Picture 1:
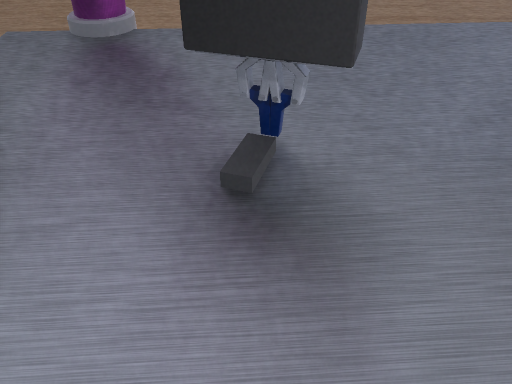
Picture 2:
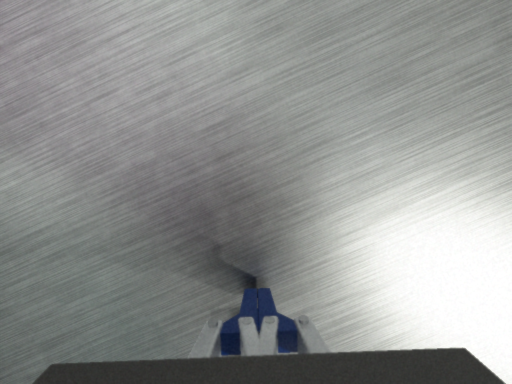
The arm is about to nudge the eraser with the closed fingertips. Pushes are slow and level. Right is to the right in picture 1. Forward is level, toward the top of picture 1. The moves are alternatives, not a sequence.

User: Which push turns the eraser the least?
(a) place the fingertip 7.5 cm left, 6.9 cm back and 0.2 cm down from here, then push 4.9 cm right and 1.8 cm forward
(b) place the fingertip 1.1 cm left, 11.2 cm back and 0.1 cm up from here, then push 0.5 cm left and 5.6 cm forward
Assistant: (b)

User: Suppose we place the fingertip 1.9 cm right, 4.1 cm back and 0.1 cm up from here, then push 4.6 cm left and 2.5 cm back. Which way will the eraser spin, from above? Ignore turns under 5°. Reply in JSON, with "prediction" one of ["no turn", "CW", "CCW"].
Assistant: {"prediction": "CW"}

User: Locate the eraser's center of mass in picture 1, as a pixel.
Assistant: (249, 160)

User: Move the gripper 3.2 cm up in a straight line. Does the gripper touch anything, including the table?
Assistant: No.

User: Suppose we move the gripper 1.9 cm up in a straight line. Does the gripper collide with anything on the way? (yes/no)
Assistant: no

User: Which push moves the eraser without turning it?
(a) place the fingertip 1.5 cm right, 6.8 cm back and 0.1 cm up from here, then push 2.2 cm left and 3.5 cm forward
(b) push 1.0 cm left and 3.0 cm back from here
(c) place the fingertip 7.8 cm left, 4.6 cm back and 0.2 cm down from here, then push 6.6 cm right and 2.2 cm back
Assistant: (b)

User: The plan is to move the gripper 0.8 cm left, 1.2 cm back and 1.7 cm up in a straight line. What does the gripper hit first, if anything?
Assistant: Nothing

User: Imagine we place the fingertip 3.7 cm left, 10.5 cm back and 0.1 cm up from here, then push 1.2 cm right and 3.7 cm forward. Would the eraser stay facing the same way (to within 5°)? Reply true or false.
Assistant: true

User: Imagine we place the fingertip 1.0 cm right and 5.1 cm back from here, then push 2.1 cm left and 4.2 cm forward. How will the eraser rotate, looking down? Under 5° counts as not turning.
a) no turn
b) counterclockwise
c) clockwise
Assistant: b

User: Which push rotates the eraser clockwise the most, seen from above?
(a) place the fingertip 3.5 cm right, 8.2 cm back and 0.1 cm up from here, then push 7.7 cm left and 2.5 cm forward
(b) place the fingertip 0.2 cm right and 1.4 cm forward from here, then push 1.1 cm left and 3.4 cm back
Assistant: (a)
